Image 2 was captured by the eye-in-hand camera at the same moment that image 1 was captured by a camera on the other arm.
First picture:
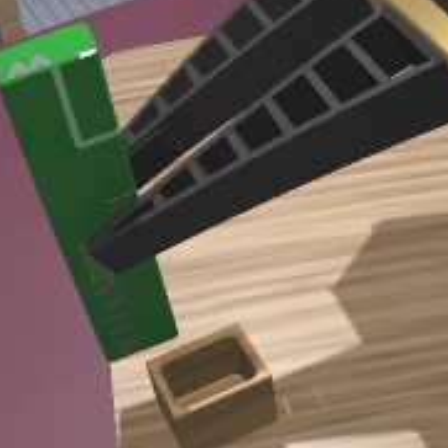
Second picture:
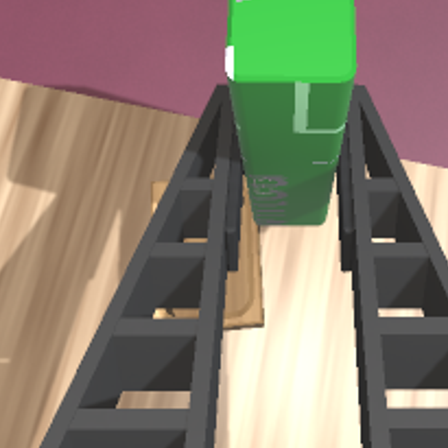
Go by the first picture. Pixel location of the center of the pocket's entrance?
[207, 367]
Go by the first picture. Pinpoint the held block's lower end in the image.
[137, 332]
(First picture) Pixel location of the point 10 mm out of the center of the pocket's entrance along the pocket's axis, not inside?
[201, 342]
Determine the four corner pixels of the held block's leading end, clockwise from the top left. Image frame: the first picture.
[97, 328], [163, 302], [178, 336], [109, 363]
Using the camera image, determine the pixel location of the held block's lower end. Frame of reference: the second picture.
[290, 172]
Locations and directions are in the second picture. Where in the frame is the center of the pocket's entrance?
[204, 249]
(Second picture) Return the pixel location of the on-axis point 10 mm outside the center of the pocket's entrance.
[200, 242]
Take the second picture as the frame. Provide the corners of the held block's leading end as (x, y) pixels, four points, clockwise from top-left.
[258, 124], [322, 124], [324, 223], [255, 223]
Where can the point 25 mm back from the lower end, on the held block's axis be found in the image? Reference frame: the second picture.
[290, 137]
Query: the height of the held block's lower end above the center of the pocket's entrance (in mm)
3.5 mm
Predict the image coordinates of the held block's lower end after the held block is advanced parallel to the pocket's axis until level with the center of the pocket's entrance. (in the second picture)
[290, 175]
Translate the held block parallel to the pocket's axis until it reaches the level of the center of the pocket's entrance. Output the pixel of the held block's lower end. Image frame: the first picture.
[139, 341]
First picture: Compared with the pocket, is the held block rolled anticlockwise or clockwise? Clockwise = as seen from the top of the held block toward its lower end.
clockwise
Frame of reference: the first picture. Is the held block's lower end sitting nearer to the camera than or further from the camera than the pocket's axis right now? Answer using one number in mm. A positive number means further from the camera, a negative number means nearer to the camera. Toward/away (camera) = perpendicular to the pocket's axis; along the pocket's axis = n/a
+14.7
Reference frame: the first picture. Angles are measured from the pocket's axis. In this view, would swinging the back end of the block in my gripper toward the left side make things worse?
Yes
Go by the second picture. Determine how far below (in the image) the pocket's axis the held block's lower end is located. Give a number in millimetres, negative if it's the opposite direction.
-13.2
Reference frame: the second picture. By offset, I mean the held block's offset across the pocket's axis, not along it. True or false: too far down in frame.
False
